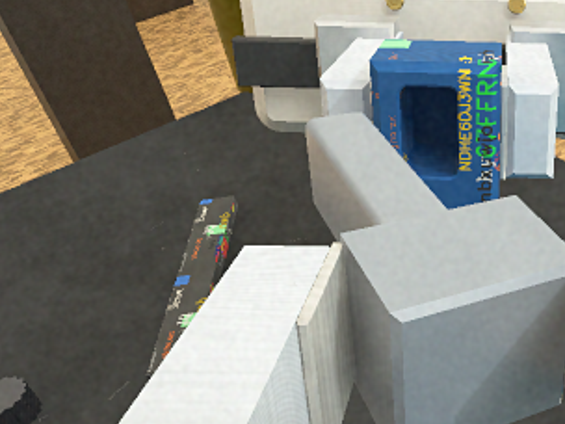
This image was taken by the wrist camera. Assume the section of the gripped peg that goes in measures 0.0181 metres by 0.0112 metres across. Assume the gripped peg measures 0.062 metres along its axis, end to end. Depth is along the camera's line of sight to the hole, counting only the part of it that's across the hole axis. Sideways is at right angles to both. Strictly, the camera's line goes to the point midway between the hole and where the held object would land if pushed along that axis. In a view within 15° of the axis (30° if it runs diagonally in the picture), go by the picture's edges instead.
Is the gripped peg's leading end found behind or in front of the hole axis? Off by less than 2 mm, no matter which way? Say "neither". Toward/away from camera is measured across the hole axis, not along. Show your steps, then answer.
Tip at [337, 158], hole at [429, 133]
Gap along the axis ≈ 11.4 mm
Pushed straight in, it lands at [349, 139]
Its miss has a component of 39.1 px away from the viewer
Scale that way ≈ 4.76 px/mm
Offset = 39.1 / 4.76 = 8.2 mm
Final answer: behind
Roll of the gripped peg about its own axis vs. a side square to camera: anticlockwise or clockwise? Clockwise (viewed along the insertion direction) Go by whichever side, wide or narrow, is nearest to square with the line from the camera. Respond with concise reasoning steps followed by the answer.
Across its tip, its midline runs from [314, 162] to [360, 154]
Square to the camera, that would run from [317, 171] to [357, 144]
So it's rolled about 28° clockwise
Final answer: clockwise
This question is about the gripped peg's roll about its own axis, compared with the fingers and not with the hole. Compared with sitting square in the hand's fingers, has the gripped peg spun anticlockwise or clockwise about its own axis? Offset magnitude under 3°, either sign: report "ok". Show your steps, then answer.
Across its tip, its midline runs from [314, 162] to [360, 154]
Square in the fingers, that would run from [314, 163] to [360, 153]
So it's rolled about 2° clockwise
Final answer: ok
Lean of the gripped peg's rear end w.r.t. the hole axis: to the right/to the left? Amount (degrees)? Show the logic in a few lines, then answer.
Tip at [337, 158]
50 mm back along its center line: [452, 315]
If it were straight, that would be at [256, 293]
The difference has a component of 188.6 px to the right
At about 7.79 px/mm, that's 188.6 / 7.79 = 24.2 mm
Its rear end leans asin(24.2 / 50) = 29° that way, so its tip points to the left
Final answer: right, 29°
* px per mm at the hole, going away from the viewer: 4.8
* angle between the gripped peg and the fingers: 29°
